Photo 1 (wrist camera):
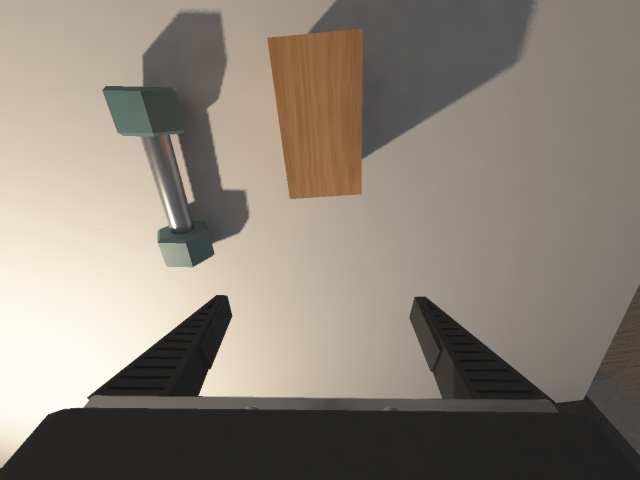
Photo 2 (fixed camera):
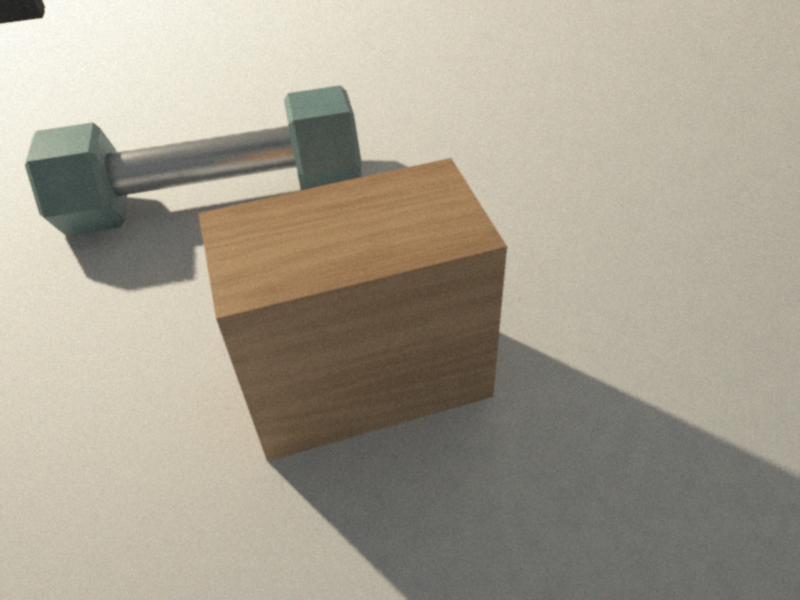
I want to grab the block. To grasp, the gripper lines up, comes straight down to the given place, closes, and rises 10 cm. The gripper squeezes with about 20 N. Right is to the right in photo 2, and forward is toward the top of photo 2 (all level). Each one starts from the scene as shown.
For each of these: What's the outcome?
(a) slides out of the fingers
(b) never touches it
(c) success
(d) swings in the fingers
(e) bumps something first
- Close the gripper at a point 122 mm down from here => b
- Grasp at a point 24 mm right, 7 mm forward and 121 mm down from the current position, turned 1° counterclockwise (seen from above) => c
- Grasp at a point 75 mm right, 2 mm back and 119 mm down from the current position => e
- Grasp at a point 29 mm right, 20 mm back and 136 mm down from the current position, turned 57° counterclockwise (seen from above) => a
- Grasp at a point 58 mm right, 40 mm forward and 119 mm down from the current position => e
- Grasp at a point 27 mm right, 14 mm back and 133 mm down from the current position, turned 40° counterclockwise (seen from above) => a
